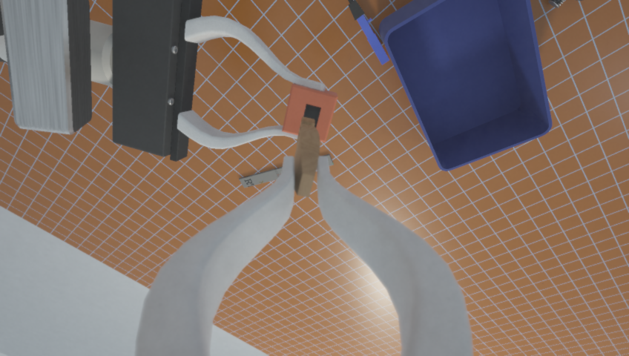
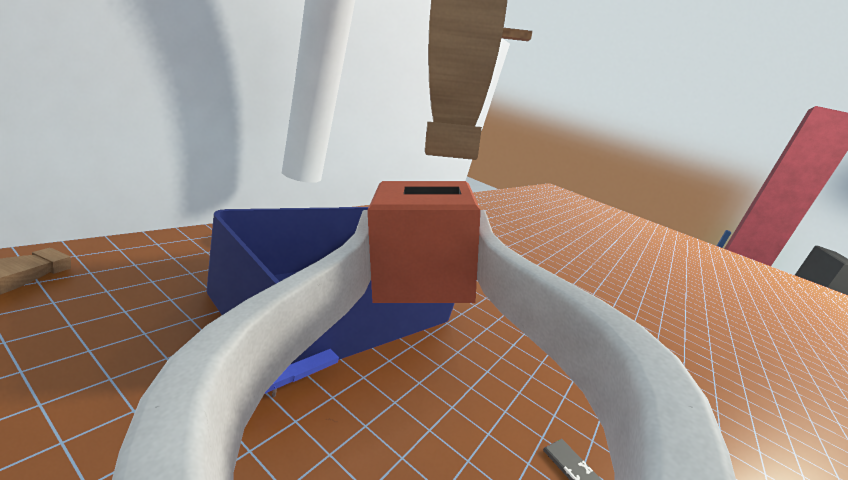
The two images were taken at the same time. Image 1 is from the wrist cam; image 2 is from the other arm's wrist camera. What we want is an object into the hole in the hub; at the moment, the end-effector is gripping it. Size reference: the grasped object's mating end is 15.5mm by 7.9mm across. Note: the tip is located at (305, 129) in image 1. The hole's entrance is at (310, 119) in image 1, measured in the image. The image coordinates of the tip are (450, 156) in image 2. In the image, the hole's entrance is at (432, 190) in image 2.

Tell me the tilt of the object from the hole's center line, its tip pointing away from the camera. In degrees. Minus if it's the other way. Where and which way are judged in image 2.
-6
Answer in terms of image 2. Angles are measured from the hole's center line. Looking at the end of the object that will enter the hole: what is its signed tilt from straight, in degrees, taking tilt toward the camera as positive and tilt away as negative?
6°
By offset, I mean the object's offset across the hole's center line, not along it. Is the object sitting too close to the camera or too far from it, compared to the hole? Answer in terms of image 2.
Too close
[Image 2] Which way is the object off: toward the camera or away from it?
Toward the camera, 1.1 mm.
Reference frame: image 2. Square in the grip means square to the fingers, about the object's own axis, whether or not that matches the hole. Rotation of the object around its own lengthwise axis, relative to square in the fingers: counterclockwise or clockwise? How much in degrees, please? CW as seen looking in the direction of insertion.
clockwise, 13°
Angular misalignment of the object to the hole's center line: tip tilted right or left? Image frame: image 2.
left
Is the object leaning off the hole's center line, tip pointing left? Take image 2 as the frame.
yes
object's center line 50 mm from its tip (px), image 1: (305, 162)
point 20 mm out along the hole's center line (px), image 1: (308, 124)
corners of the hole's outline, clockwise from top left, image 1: (306, 103), (321, 107), (314, 133), (300, 130)
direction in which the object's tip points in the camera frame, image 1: [-0.03, -0.46, 0.89]
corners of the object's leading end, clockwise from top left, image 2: (425, 153), (472, 157), (476, 160), (425, 155)
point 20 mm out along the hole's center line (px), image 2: (432, 124)
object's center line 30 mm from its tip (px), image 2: (462, 47)
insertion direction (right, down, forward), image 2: [0.00, 0.93, 0.37]
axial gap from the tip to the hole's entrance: 10.8 mm
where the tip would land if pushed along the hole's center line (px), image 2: (449, 191)
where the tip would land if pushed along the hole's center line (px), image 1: (306, 126)
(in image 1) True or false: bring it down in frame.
False
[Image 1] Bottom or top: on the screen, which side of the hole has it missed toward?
bottom
